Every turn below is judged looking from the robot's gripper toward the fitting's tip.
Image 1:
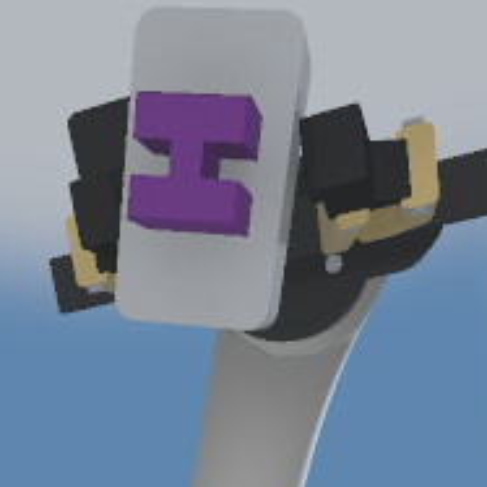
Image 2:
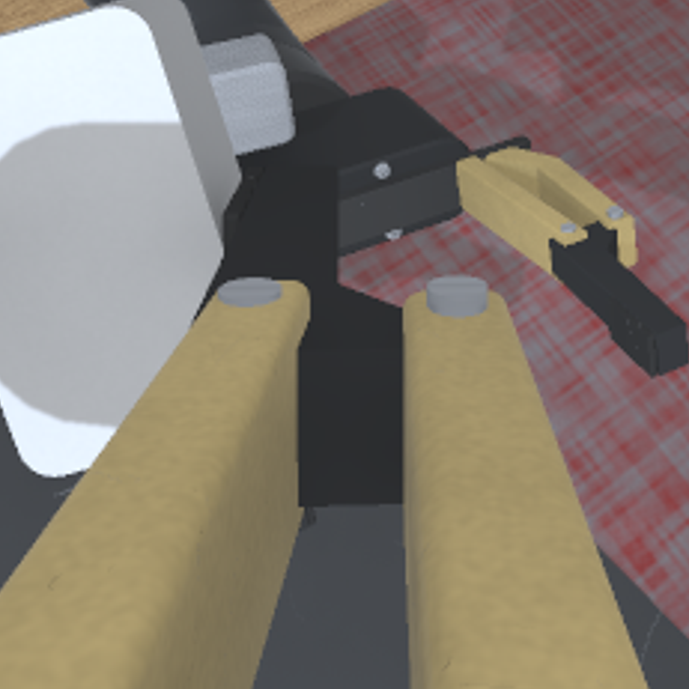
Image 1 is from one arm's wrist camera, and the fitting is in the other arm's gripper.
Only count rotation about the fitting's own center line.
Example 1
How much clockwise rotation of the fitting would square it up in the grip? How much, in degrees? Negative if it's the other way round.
+16

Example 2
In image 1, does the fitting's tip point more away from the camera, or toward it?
Toward
